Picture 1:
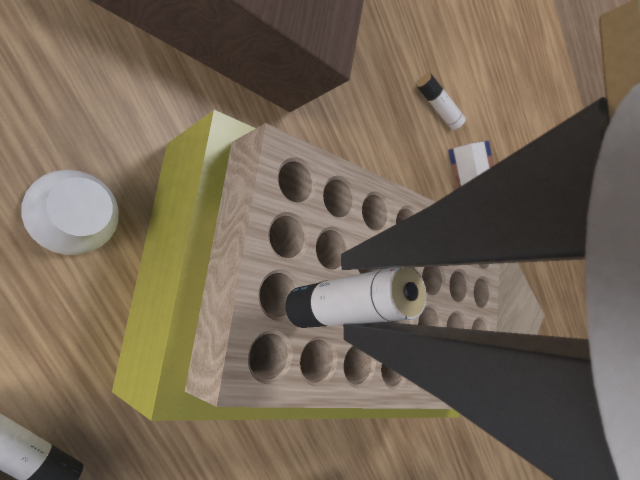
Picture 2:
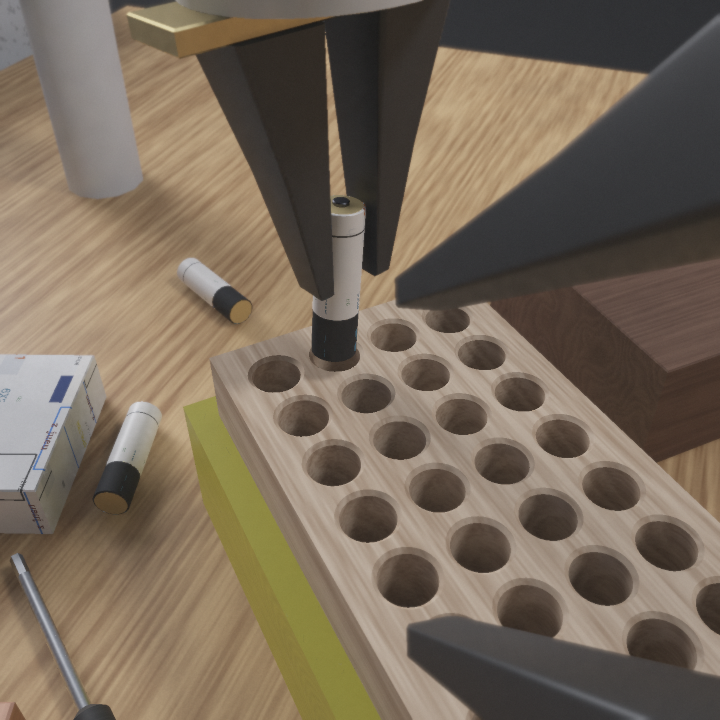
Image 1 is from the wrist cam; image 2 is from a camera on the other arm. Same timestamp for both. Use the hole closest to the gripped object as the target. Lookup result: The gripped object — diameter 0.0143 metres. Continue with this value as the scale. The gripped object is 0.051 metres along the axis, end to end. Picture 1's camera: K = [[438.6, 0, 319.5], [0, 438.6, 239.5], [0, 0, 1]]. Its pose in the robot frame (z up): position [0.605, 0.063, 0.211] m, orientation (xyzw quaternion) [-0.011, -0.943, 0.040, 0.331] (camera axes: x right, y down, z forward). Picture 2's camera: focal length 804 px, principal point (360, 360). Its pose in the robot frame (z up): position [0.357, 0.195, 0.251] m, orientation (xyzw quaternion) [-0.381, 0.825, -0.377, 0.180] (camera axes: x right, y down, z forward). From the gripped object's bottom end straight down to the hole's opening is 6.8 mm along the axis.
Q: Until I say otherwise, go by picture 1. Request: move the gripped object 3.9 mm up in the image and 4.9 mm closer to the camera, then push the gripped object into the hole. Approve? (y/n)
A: No. Tilt the gripped object's back end 7° down in the image and 3° farther from the camera, pivoting on its tip. Then make that move, and push it straight in.
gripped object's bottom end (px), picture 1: (302, 307)
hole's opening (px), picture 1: (280, 294)
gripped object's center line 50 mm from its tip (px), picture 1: (409, 291)
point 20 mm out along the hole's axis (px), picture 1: (314, 295)
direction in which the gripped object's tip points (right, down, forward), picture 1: [-0.59, 0.20, 0.78]
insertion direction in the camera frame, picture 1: [-0.62, 0.08, 0.78]
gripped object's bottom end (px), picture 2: (333, 350)
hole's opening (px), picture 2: (336, 353)
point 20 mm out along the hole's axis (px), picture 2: (334, 304)
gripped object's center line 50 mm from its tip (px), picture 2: (340, 204)
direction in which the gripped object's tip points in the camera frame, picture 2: [-0.06, 0.82, 0.57]
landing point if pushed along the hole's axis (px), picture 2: (334, 365)
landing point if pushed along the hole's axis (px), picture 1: (291, 306)
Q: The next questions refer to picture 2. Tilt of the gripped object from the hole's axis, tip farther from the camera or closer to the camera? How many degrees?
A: closer, 6°
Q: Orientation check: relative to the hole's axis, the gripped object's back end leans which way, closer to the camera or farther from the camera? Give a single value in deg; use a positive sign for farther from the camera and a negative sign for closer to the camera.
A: 6
